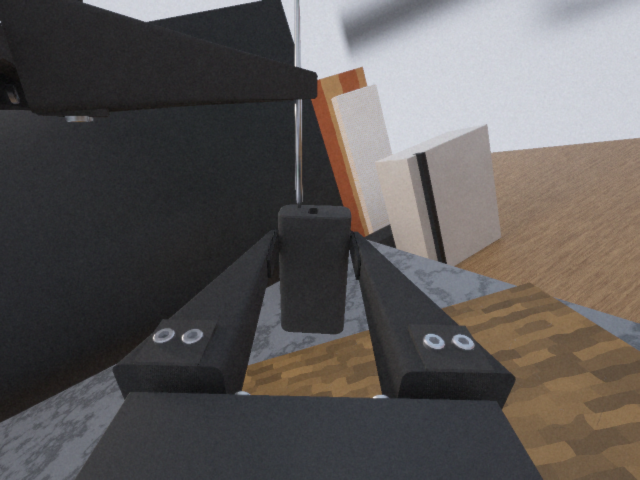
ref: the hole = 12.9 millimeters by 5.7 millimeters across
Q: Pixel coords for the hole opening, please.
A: (313, 210)

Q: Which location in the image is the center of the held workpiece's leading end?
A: (299, 206)

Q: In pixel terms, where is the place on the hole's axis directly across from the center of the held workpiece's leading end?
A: (313, 207)

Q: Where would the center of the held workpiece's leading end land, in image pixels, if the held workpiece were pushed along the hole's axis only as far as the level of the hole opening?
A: (299, 210)

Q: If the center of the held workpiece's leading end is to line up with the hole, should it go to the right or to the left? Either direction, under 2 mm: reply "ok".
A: Right

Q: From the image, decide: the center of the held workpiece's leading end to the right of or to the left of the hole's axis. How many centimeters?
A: 0.85 cm left

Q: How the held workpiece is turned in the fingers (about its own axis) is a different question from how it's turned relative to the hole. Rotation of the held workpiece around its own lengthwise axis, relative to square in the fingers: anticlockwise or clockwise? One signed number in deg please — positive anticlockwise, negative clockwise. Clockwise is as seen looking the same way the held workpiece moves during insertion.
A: -27

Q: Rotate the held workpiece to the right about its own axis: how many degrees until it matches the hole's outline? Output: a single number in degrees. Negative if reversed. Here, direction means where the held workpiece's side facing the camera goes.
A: -9

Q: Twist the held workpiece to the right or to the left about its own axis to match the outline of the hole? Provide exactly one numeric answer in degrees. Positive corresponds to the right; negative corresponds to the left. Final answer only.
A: -9
